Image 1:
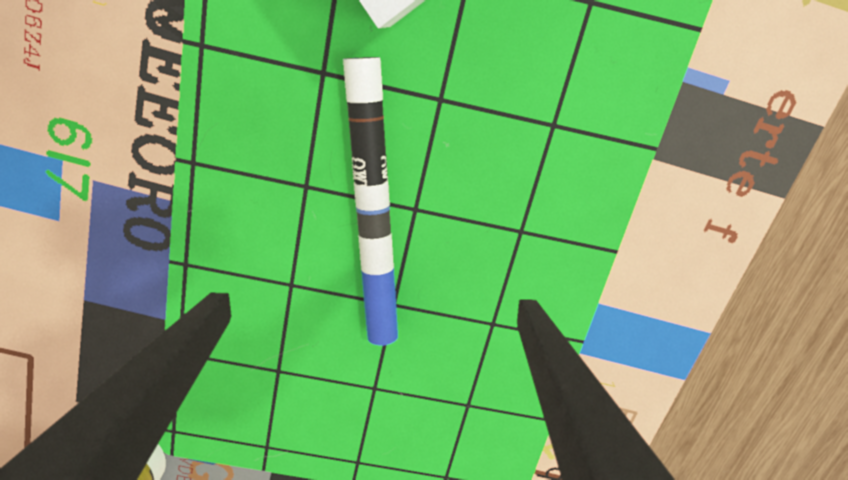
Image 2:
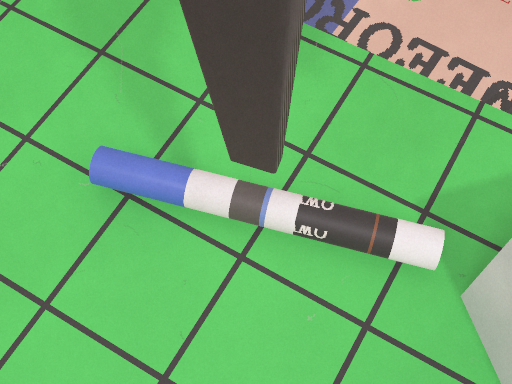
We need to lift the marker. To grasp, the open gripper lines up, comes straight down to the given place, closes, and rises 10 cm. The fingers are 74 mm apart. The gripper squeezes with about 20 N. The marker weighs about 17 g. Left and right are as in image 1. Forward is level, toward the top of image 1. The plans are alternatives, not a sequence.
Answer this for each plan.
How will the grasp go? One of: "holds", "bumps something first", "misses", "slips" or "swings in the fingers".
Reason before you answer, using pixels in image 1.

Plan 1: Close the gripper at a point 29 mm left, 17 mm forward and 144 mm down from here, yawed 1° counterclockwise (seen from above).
Open fingertips: [259, 137] and [411, 137]
Their height above the table: -9 mm
Way in: a finger hits the table at [411, 134].
Answer: bumps something first

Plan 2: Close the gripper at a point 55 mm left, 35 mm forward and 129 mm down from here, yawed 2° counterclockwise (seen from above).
Open fingertips: [189, 103] and [353, 102]
Their height above the table: 6 mm
Way in: a finger hits the marker at [358, 98].
Answer: bumps something first
